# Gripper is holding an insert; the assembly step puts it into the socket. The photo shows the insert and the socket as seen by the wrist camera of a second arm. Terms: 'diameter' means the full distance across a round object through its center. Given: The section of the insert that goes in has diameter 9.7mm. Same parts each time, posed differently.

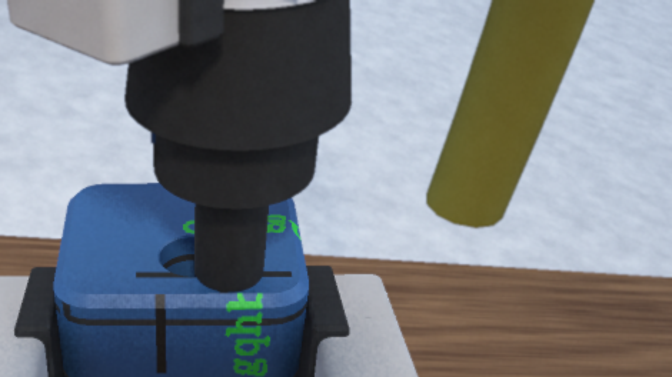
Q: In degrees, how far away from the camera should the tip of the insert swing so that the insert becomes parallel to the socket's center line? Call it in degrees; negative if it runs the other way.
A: 0

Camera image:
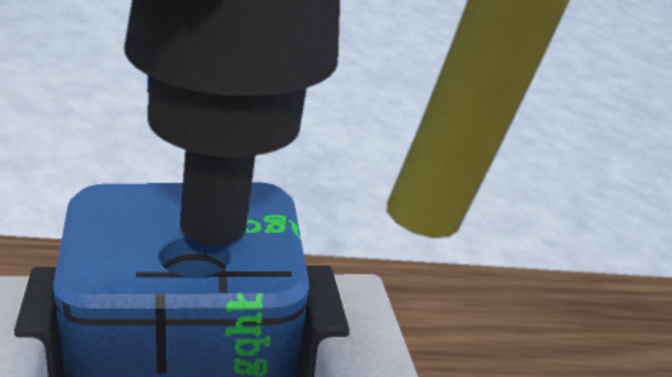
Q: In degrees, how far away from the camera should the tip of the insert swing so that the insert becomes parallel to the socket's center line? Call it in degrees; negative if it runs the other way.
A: 1

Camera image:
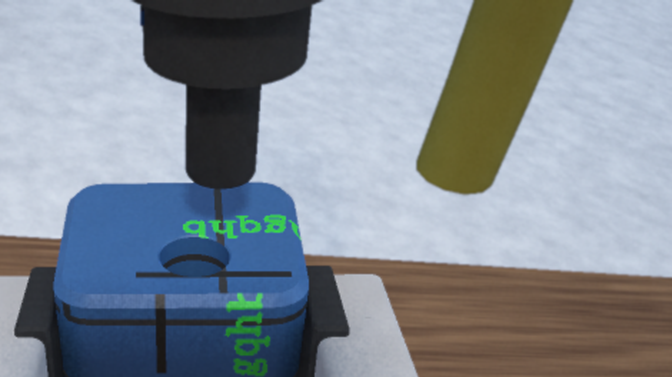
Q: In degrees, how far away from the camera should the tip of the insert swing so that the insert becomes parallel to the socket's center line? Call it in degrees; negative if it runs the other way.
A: 0
